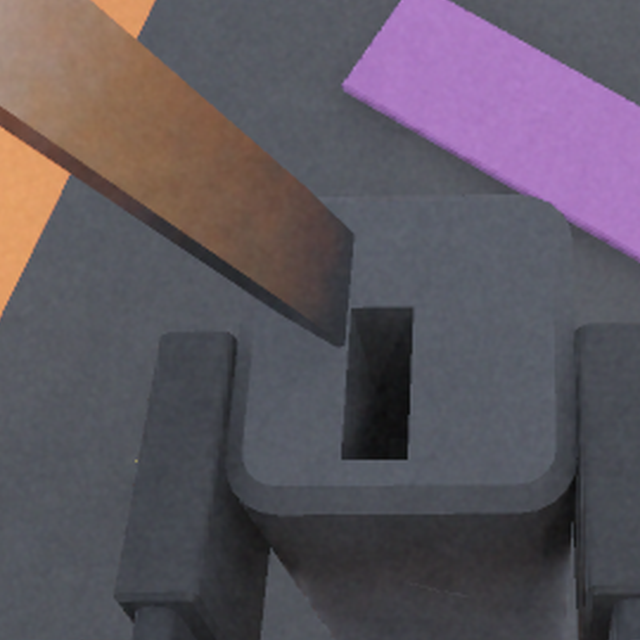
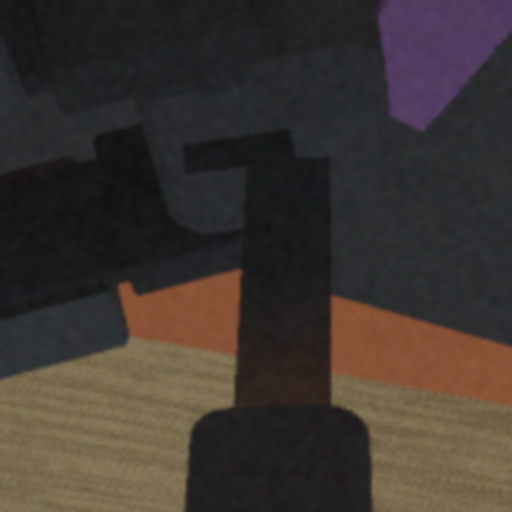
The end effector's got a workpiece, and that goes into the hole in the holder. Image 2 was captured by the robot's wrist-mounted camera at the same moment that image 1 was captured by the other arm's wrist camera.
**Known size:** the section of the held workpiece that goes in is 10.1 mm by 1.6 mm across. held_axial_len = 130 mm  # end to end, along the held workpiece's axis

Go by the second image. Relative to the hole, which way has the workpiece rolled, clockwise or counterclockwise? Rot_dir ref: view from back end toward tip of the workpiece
clockwise

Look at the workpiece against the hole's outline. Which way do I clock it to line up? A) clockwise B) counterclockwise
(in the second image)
B

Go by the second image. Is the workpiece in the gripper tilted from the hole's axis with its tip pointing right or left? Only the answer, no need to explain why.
right

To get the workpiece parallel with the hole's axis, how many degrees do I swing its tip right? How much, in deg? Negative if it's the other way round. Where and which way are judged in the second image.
-6

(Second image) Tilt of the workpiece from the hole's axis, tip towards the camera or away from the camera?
away

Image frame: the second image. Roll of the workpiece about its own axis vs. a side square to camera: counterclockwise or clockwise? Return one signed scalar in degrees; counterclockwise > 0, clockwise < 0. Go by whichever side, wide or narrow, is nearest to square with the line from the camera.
6

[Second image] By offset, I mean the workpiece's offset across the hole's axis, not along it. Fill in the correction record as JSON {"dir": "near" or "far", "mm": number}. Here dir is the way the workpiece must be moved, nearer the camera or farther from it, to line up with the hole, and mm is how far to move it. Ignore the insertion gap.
{"dir": "far", "mm": 2.8}

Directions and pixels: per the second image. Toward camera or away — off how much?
2.8 mm toward the camera.
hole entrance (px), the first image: [378, 381]
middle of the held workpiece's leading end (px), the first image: [345, 290]
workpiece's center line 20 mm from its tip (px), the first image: [201, 179]
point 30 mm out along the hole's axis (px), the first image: [319, 177]
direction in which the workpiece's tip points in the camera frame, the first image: [0.36, 0.33, 0.87]
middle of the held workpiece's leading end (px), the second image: [289, 161]
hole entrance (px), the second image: [237, 152]
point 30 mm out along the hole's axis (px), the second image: [264, 365]
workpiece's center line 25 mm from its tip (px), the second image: [285, 288]
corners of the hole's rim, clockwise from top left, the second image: [178, 145], [290, 128], [295, 158], [187, 174]
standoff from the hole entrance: 4.4 mm
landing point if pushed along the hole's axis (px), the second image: [284, 130]
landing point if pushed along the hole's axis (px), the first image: [352, 314]
